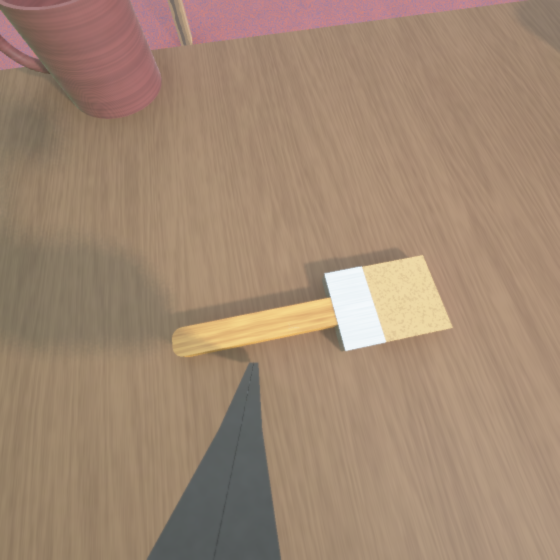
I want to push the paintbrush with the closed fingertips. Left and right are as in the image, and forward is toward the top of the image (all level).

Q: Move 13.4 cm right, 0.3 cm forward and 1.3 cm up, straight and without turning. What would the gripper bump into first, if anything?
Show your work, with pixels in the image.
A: Path of the gripper's tip: (254, 366) to (481, 360)
Height above the table: 0.7 cm to 2.0 cm
Nothing is in the way.
Answer: Nothing

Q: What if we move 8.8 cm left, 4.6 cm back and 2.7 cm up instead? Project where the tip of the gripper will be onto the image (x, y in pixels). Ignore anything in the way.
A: (60, 467)
